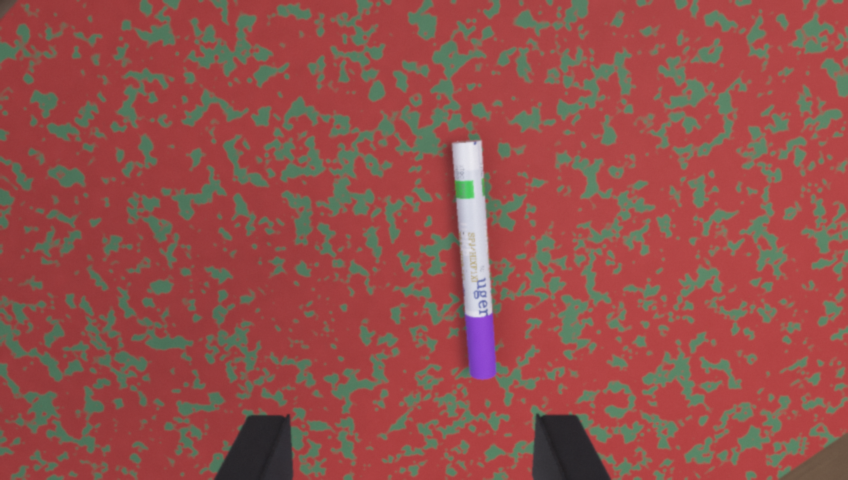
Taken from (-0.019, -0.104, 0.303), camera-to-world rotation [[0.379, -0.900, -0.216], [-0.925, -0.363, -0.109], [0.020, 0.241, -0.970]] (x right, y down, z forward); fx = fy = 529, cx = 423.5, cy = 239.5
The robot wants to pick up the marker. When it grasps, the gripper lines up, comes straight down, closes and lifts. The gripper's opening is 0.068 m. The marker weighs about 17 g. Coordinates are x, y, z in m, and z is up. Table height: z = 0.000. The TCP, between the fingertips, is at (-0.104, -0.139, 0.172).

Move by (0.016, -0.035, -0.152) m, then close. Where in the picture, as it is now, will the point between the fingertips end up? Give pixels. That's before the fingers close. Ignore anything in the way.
(481, 274)

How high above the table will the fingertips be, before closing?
0.020 m

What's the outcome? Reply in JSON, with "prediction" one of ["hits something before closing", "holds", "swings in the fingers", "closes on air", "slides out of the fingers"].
{"prediction": "closes on air"}
